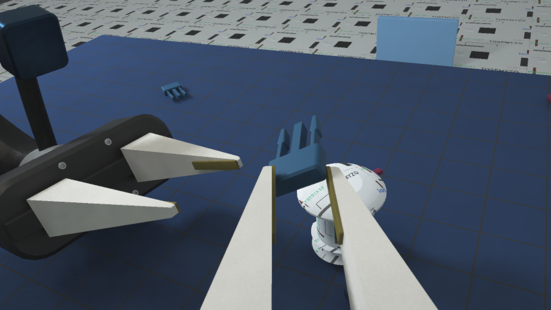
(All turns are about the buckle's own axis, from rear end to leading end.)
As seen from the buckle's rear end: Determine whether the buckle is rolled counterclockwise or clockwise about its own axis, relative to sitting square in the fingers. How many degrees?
counterclockwise, 31°
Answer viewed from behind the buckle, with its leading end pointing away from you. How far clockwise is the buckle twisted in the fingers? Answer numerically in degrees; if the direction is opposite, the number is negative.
-31
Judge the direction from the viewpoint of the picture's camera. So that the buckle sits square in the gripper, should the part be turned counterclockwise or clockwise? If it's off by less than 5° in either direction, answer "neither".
clockwise
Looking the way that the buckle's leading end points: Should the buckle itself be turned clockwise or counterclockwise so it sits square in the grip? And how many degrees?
clockwise, 31°
